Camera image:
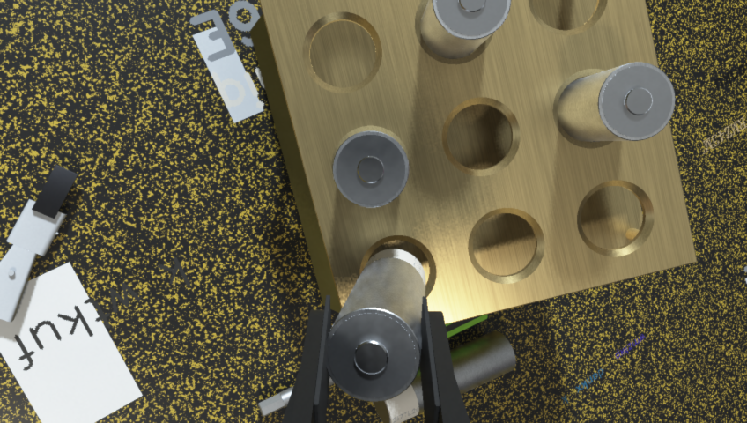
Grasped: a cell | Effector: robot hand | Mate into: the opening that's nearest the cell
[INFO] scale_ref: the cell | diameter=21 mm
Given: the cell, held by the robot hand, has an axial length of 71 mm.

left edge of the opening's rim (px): (365,273)
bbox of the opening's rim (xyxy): [366, 241, 430, 304]
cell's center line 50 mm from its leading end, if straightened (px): (401,325)
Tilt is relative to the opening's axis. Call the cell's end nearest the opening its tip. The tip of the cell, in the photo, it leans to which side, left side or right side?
right
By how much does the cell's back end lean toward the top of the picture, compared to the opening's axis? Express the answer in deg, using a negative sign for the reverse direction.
-0.7
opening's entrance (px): (398,273)
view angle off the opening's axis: 12.4°
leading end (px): (393,280)
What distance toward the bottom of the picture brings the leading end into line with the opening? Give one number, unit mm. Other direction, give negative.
-1.6
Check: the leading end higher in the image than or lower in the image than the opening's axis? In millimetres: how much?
lower, 1.6 mm
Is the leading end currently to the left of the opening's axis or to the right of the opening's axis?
left
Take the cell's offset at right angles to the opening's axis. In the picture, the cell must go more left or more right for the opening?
More right
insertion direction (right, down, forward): [0.00, -0.11, 0.99]
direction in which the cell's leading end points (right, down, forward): [0.10, -0.12, 0.99]
